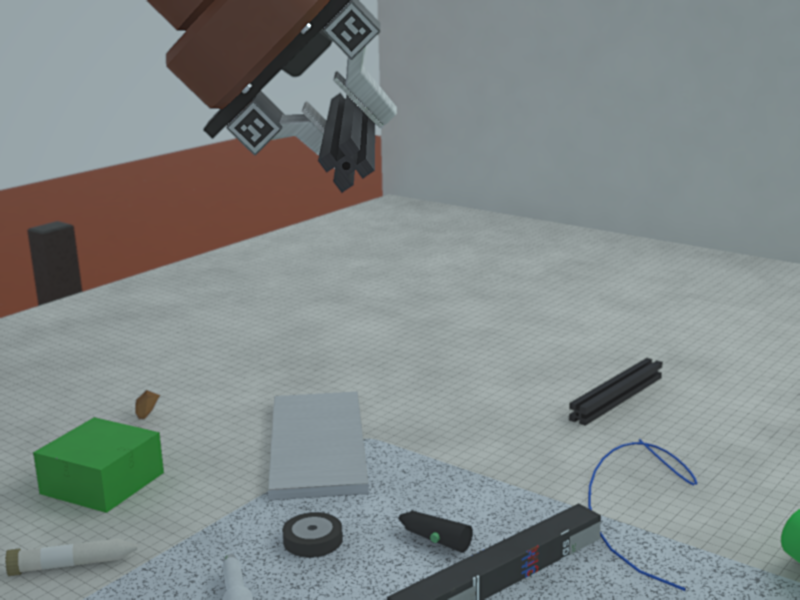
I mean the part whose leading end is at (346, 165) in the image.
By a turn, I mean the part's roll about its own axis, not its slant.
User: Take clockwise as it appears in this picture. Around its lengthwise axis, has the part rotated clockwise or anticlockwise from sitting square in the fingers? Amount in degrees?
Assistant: 9 degrees clockwise
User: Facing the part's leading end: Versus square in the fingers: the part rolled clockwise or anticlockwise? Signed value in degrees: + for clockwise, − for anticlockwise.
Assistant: +9
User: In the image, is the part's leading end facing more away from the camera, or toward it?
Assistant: toward
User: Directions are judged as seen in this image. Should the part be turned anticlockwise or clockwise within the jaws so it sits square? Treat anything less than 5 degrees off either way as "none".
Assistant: anticlockwise
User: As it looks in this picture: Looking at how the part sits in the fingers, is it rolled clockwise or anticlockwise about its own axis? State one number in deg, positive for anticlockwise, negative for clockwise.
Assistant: -9
